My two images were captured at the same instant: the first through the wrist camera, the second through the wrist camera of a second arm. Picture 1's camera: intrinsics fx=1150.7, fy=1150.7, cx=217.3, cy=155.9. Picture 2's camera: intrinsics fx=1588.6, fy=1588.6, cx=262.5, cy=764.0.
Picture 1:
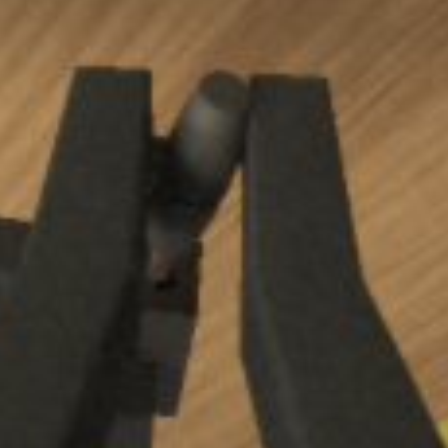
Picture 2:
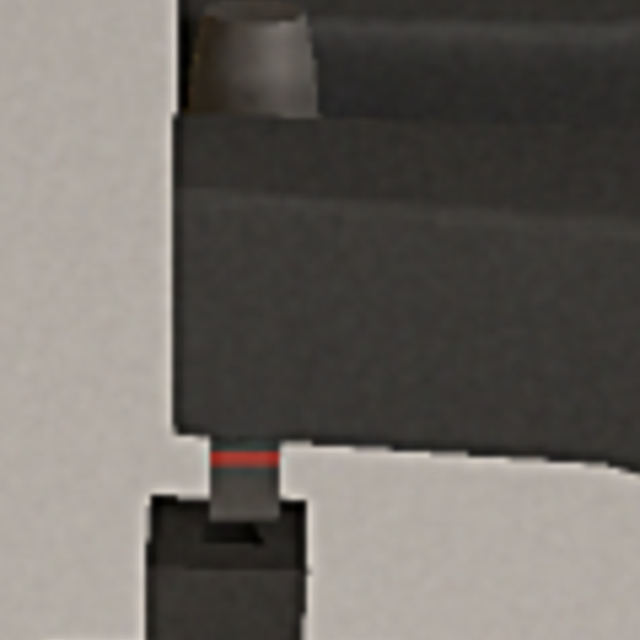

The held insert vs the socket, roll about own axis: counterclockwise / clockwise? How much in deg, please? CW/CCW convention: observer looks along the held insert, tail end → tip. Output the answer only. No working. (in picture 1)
counterclockwise, 1.1 deg

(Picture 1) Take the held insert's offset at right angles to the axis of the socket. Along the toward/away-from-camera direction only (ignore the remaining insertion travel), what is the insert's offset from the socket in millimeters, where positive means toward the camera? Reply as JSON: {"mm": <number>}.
{"mm": 1.1}

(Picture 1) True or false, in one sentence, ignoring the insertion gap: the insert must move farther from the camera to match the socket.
True, it must move farther from the camera.

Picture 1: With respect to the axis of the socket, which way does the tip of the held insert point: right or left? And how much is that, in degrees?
left, 7.1 deg
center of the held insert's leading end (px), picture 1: (158, 268)
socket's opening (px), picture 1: (167, 274)
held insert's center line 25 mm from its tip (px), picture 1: (215, 118)
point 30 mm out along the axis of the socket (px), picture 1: (197, 88)
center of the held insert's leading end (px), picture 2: (243, 512)
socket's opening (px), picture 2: (227, 532)
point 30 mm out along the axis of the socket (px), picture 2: (236, 49)
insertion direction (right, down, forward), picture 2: [-0.03, 0.70, 0.72]
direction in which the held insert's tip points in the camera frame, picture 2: [-0.03, 0.78, 0.62]
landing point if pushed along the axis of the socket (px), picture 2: (242, 543)
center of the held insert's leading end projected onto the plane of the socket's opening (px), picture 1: (156, 280)

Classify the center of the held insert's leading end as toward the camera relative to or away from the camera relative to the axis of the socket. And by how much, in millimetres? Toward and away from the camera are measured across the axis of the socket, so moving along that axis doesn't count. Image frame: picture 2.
toward, 1.1 mm

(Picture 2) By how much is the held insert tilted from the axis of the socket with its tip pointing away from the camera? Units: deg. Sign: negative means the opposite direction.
-7.1

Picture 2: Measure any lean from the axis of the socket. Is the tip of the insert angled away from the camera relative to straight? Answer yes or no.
no
